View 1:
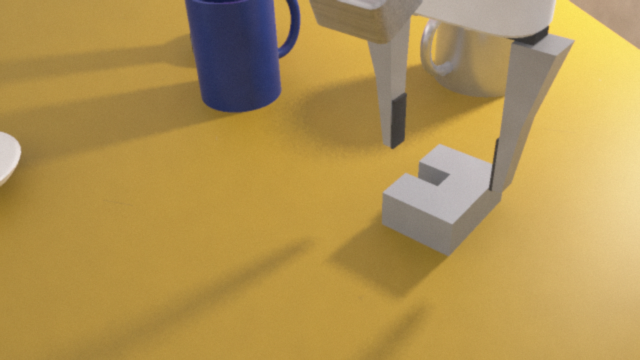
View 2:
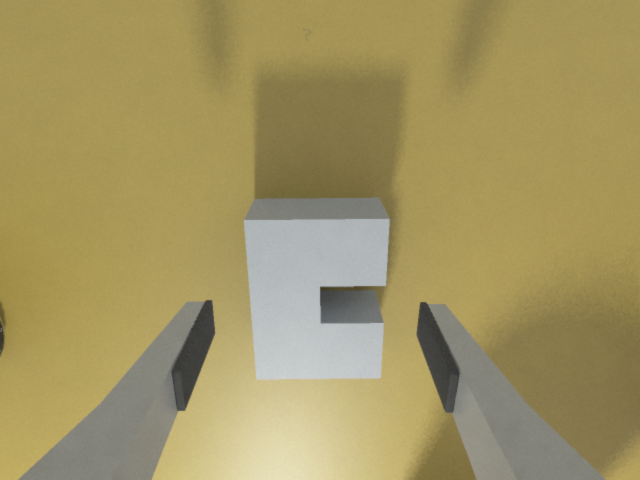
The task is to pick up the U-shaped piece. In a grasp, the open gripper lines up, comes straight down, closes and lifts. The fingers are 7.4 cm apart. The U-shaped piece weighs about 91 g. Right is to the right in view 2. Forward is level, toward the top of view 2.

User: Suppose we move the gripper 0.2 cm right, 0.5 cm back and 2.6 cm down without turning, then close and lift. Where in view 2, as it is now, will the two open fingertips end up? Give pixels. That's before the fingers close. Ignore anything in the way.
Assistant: (233, 294) and (408, 296)

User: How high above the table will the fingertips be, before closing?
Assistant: 2.0 cm

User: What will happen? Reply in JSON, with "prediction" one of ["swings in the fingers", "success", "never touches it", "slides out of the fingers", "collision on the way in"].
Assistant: {"prediction": "success"}

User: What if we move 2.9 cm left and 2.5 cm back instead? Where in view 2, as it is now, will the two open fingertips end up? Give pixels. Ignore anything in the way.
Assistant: (145, 372) and (338, 373)
